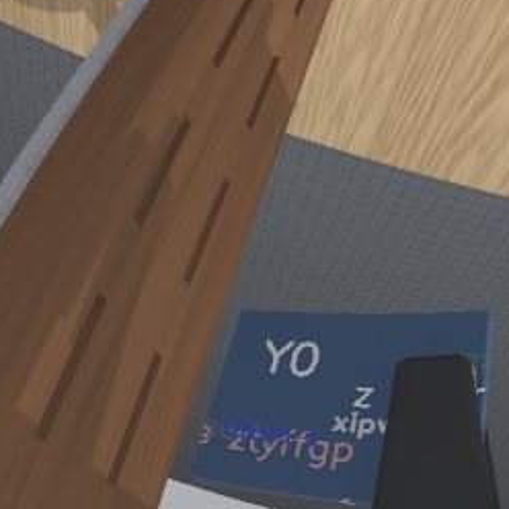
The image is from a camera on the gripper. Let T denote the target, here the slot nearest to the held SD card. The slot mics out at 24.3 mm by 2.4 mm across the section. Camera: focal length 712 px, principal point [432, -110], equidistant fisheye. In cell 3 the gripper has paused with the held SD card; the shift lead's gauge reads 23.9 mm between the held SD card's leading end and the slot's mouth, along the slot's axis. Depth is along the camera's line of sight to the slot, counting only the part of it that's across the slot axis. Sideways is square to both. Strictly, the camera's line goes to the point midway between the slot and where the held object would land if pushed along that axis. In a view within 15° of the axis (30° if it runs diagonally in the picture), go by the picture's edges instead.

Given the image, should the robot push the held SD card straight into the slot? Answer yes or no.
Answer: Yes. It's lined up and straight, so push it straight in.

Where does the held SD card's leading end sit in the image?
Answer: [219, 392]

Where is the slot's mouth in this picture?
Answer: [71, 365]

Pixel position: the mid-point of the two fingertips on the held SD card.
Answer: [441, 377]

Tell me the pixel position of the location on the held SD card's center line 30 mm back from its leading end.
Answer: [466, 406]

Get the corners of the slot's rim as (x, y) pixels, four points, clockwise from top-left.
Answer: [98, 292], [106, 301], [45, 442], [34, 435]

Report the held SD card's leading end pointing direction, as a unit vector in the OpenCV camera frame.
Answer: [-0.96, 0.17, 0.20]

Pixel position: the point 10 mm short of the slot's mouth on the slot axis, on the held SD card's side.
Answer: [127, 377]

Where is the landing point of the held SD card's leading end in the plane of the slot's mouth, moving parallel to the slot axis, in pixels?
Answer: [72, 365]
